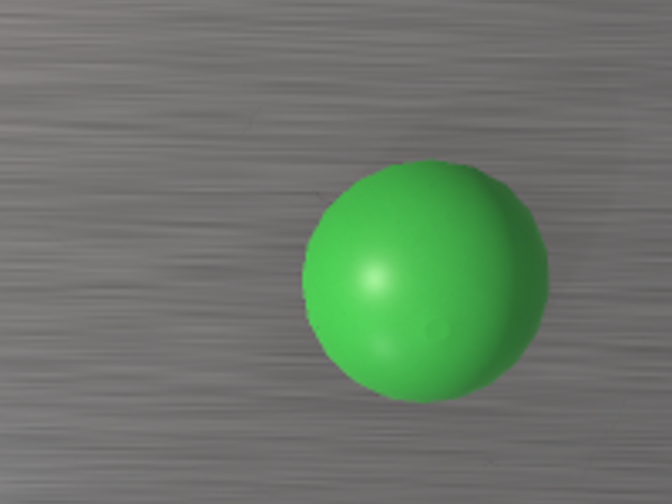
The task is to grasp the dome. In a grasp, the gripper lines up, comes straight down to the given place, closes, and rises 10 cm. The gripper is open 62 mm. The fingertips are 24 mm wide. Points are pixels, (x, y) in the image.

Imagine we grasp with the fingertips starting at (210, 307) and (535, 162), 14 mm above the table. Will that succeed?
No
